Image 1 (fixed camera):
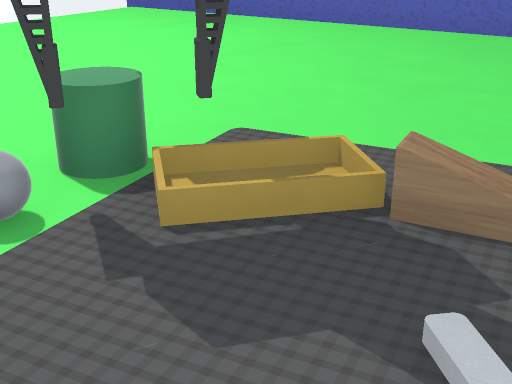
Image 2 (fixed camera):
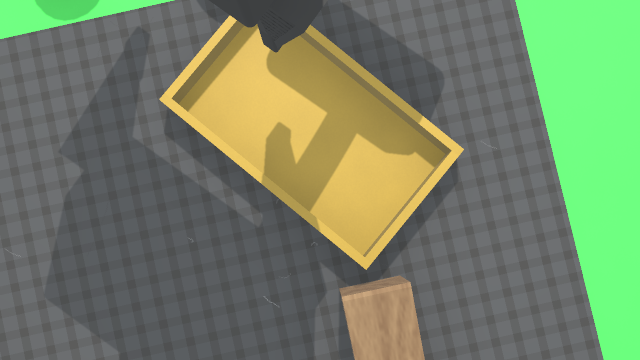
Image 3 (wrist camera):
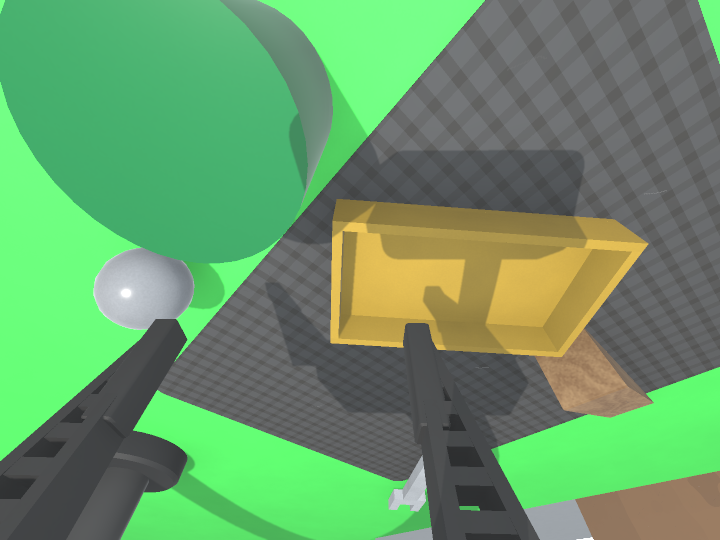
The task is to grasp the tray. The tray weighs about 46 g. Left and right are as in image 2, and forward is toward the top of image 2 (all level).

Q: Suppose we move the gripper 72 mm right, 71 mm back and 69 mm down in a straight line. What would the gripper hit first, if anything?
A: The tray
